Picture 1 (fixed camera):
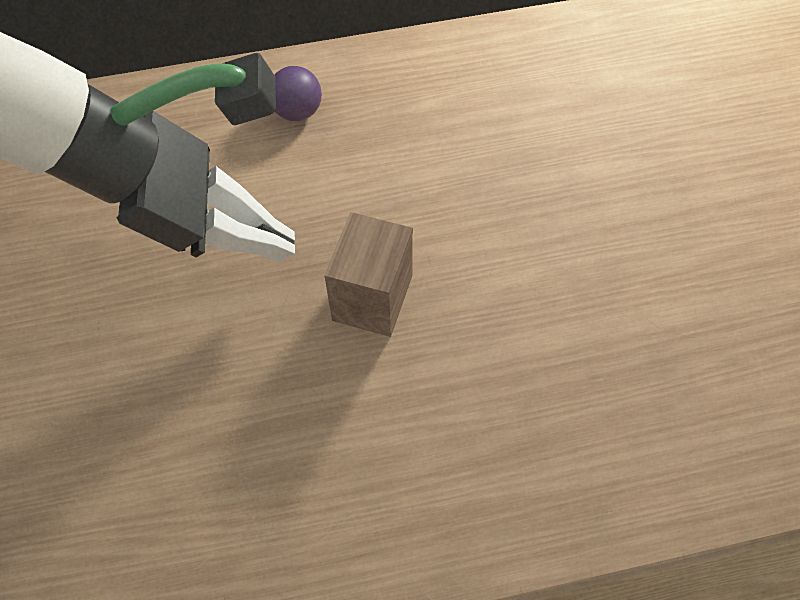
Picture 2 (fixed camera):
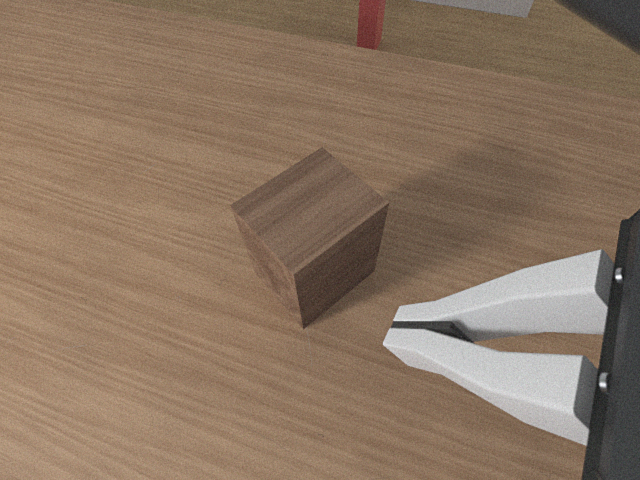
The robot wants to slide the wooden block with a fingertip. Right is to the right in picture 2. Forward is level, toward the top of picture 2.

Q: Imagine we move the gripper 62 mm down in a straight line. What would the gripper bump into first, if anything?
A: The table
